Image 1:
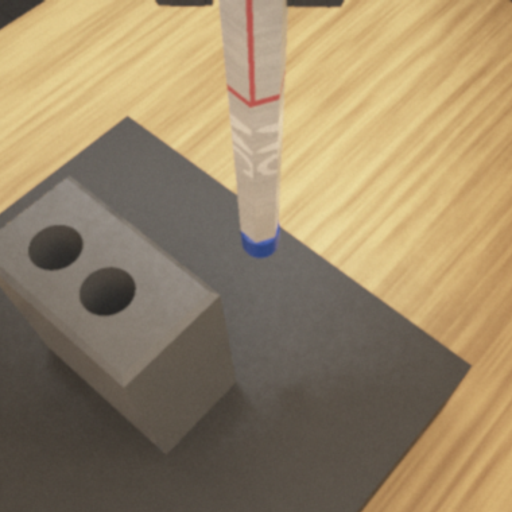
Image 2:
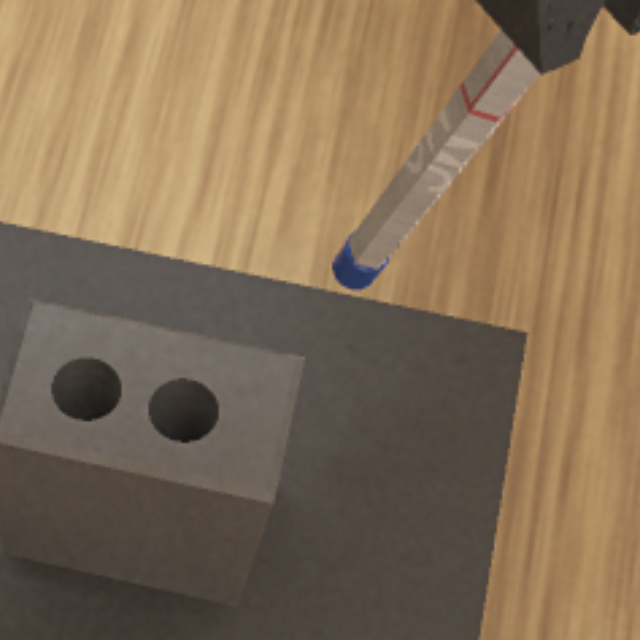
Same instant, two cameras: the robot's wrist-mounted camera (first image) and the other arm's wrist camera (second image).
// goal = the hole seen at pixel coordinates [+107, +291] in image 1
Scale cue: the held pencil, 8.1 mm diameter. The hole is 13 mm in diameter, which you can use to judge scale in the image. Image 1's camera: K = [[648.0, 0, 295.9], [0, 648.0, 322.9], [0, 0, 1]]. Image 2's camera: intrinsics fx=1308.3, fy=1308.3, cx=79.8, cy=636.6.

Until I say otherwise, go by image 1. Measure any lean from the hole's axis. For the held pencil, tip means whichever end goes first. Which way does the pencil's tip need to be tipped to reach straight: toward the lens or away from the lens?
Toward the lens, by 11°.
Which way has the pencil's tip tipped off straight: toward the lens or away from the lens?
Away from the lens, by 11°.
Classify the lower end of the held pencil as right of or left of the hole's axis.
Right
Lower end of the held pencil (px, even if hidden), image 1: (260, 242)
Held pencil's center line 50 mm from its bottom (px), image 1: (257, 111)
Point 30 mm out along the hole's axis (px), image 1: (68, 214)
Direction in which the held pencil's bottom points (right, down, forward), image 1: [-0.04, 0.25, 0.97]
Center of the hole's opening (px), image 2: (183, 410)
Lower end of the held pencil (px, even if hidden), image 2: (352, 270)
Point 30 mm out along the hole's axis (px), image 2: (198, 322)
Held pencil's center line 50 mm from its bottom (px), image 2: (467, 121)
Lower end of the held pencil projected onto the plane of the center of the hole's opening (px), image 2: (338, 310)
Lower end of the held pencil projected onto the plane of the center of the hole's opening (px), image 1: (262, 273)
